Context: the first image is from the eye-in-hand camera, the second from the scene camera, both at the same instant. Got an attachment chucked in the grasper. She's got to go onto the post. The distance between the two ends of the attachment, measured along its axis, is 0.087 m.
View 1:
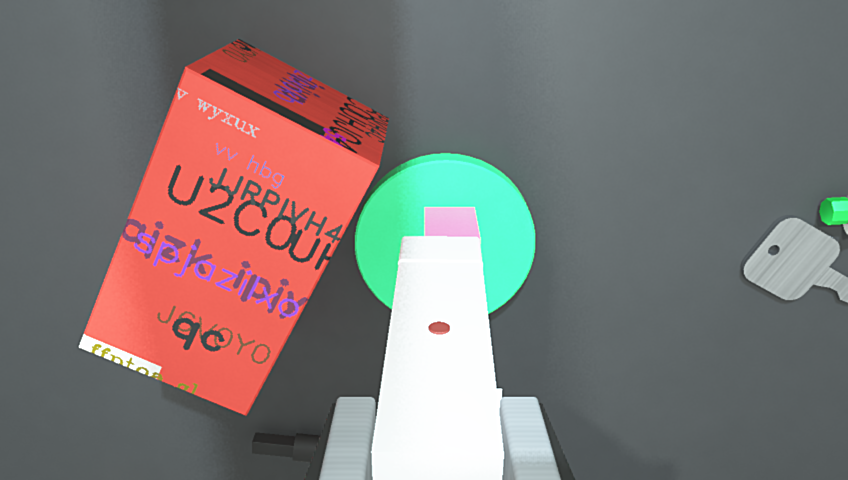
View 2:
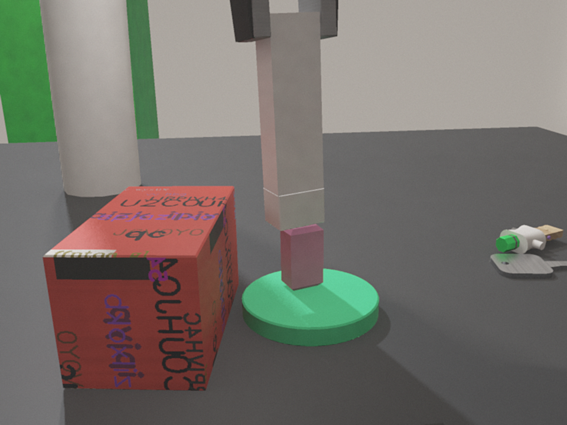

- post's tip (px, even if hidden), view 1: (452, 259)
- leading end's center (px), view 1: (440, 262)
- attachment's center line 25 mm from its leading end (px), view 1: (439, 306)
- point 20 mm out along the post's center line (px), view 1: (455, 292)
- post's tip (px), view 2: (301, 225)
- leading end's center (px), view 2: (294, 221)
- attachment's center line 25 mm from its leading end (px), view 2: (292, 166)
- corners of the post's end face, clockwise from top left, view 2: (286, 224), (310, 220), (317, 225), (292, 229)
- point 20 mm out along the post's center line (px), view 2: (301, 181)
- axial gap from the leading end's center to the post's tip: 2.3 mm
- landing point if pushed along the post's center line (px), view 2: (294, 226)
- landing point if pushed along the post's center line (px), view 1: (440, 259)

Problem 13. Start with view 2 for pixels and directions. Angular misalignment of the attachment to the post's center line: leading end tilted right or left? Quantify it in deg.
right, 1.5 degrees

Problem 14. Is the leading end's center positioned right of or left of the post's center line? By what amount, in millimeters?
left, 3.1 mm

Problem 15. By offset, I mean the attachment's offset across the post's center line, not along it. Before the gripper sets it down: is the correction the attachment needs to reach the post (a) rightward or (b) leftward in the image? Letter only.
a

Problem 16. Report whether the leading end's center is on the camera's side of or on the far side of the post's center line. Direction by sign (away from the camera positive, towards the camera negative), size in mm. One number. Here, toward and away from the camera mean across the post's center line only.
-1.7

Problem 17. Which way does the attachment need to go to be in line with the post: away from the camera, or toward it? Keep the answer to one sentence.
It needs to go away from the camera.

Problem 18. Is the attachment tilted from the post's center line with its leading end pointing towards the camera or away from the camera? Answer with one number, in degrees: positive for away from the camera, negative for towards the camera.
0.6

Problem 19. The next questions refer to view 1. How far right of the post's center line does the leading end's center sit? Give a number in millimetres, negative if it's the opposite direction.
-3.5

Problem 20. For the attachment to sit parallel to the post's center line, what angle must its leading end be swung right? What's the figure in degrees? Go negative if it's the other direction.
-1.6

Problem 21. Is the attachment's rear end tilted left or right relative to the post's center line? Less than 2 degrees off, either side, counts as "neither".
neither
